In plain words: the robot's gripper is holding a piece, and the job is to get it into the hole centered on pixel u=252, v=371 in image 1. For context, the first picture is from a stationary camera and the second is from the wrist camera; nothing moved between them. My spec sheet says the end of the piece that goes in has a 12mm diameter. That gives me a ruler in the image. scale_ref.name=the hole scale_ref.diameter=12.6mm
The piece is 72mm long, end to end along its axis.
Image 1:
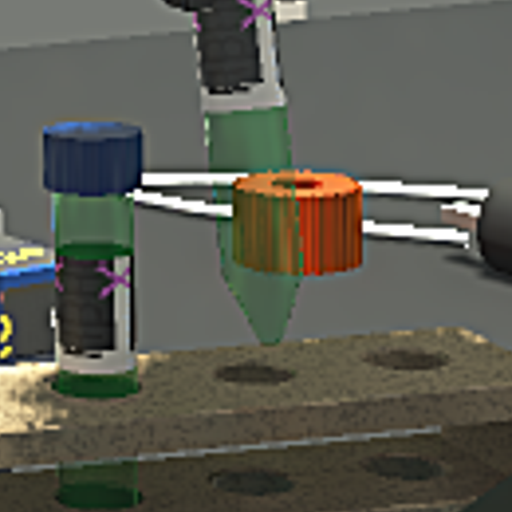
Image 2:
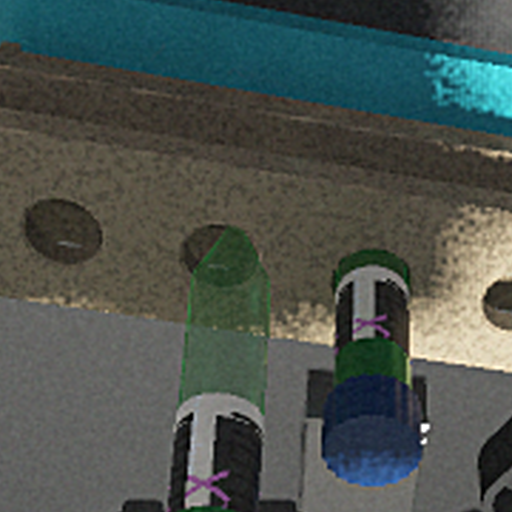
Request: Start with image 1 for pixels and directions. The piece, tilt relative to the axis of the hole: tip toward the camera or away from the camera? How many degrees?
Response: 8° toward

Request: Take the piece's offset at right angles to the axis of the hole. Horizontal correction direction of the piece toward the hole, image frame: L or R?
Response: L

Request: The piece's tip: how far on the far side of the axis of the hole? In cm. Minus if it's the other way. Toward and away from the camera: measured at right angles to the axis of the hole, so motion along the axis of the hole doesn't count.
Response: -1.09

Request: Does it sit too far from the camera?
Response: No.

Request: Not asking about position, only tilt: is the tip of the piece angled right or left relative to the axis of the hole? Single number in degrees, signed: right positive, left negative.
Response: 6

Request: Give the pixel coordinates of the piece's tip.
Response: (271, 343)

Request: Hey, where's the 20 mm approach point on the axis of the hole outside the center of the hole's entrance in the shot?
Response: (251, 247)

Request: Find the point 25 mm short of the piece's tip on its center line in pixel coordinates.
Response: (252, 178)

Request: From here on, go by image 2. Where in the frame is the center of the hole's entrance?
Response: (220, 259)

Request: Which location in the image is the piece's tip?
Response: (235, 232)

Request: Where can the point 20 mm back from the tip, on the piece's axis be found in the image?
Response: (227, 332)

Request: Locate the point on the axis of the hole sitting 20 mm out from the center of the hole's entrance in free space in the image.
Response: (209, 336)

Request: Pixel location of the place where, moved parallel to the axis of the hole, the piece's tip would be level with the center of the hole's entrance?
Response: (239, 204)

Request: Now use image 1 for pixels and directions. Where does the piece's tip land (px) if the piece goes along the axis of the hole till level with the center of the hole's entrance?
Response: (271, 392)

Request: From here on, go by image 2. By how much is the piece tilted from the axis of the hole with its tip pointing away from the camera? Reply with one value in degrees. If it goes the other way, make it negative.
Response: -10

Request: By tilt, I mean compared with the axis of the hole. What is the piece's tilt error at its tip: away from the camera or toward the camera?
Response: The tip is off by 10° toward the camera.
